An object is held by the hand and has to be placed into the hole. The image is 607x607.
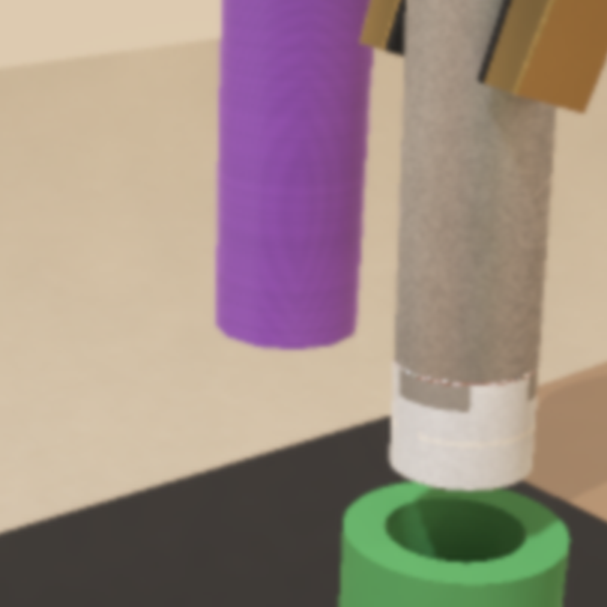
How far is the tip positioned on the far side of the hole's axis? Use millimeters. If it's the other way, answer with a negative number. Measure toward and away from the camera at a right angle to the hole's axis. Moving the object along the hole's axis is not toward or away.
0.8
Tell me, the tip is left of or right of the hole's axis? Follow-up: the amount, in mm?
0.0 mm
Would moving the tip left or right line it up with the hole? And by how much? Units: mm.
0.0 mm
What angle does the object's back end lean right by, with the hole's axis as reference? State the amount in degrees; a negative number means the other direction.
-1
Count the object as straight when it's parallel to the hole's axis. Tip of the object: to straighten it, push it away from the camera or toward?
Away
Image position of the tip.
[460, 463]
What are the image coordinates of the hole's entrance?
[455, 529]
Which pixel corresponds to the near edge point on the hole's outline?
[452, 562]
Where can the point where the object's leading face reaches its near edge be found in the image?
[458, 491]
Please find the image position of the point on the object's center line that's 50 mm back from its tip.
[477, 131]
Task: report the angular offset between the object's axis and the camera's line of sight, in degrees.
67°
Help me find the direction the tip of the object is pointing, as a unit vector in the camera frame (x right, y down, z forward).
[0.01, 0.93, 0.37]
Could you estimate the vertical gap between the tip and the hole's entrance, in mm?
10.6 mm
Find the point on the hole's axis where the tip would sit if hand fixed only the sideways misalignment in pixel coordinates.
[460, 465]
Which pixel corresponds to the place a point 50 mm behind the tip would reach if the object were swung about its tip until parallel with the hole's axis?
[486, 134]
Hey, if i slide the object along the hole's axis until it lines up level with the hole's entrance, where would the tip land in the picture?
[455, 526]
